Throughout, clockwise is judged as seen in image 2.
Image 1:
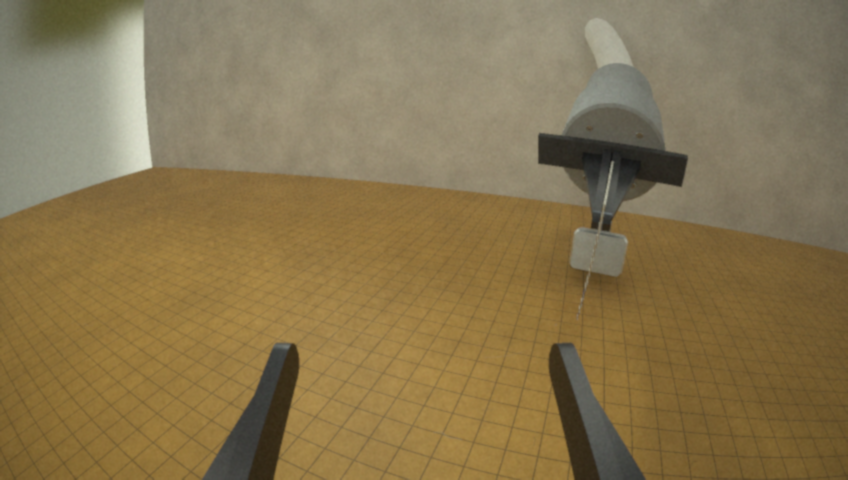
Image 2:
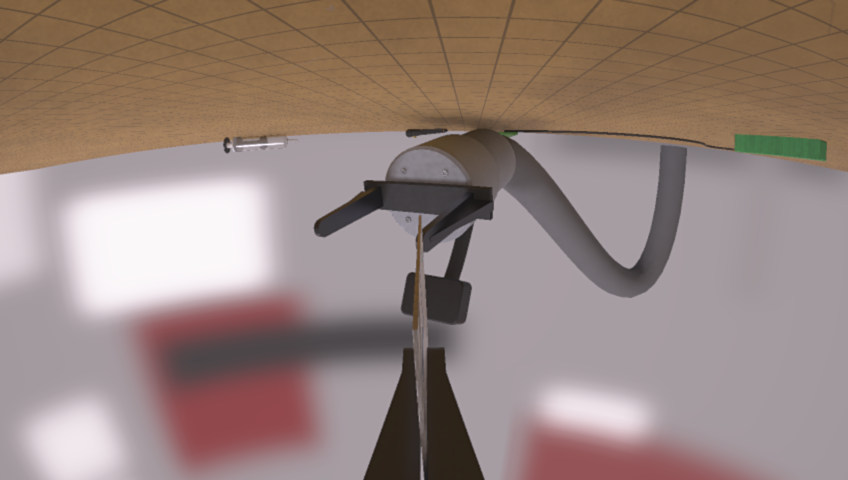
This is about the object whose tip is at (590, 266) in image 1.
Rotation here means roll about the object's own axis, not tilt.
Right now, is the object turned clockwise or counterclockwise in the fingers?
counterclockwise
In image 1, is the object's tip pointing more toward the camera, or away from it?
toward
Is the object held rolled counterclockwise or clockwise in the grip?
counterclockwise
